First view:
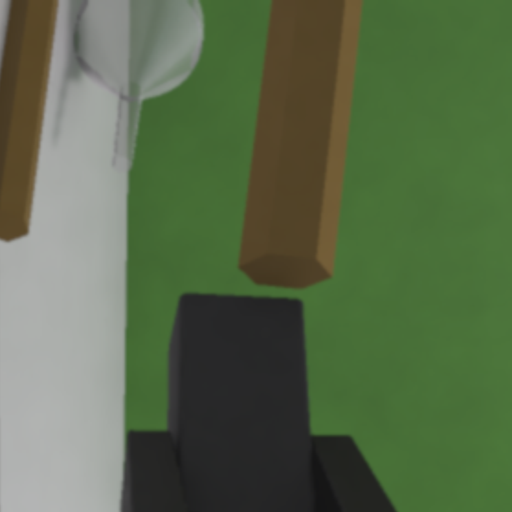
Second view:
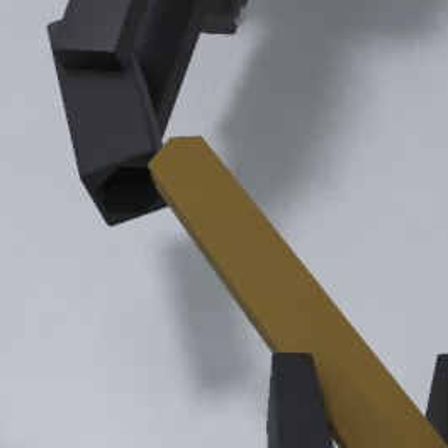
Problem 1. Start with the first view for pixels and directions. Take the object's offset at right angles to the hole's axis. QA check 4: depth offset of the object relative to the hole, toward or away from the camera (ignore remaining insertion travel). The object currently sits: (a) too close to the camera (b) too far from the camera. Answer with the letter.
a

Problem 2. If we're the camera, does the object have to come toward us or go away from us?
away from us

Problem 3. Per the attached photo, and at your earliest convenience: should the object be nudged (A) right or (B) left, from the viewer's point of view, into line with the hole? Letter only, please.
B

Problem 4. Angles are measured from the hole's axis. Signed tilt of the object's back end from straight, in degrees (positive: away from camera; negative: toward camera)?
-14°

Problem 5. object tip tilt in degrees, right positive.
-8
